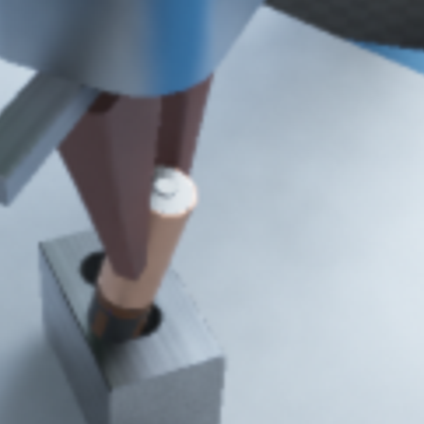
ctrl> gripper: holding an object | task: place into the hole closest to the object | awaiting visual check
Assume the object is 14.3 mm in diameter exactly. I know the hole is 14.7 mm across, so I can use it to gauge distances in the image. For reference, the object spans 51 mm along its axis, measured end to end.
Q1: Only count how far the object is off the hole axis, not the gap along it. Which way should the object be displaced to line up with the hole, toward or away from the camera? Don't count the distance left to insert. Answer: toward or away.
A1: away
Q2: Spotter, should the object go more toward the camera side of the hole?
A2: No
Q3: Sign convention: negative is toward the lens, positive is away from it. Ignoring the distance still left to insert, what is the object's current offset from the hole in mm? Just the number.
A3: -2.3
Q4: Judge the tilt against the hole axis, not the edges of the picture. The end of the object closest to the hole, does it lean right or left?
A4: It leans left.
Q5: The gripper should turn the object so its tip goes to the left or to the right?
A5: So the tip goes to the right.
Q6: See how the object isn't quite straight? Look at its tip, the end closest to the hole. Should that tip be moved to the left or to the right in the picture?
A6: Right
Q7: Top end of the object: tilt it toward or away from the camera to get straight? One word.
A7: away
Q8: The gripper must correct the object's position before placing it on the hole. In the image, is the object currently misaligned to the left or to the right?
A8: To the left
